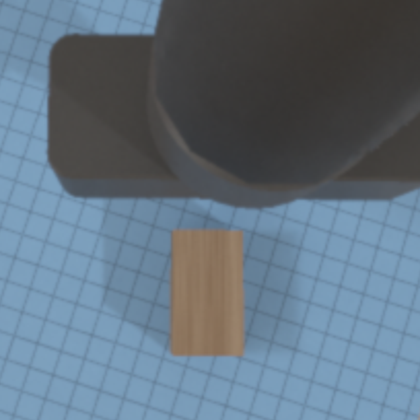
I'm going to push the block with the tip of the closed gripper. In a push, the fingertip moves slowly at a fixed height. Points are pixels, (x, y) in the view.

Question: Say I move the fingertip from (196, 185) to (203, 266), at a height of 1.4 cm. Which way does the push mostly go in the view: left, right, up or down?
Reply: down

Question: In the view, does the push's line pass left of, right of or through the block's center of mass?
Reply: Through it

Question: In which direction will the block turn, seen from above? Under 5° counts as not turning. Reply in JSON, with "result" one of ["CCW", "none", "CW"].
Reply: {"result": "none"}
